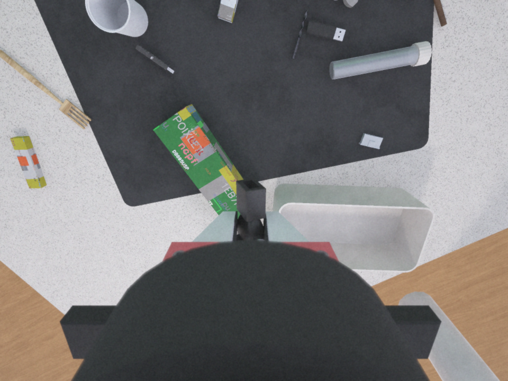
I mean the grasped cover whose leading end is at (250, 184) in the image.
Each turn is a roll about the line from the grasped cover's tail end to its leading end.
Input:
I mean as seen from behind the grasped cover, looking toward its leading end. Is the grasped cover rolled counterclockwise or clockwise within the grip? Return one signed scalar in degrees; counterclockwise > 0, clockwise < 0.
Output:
-21.4
